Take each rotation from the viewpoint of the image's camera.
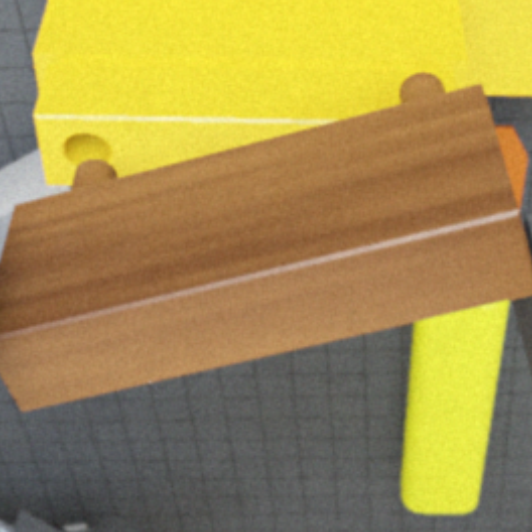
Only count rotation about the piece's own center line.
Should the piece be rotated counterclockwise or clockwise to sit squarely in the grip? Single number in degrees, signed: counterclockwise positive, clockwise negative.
-18

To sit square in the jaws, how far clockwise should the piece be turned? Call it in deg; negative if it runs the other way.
+18
